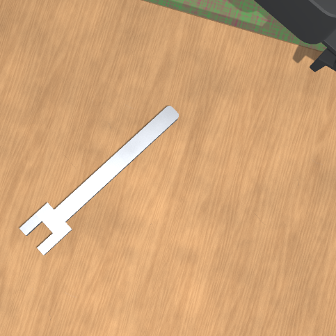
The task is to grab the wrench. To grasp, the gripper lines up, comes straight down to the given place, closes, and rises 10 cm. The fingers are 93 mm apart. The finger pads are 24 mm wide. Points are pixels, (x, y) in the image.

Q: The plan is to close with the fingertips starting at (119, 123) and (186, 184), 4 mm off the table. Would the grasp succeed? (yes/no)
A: yes
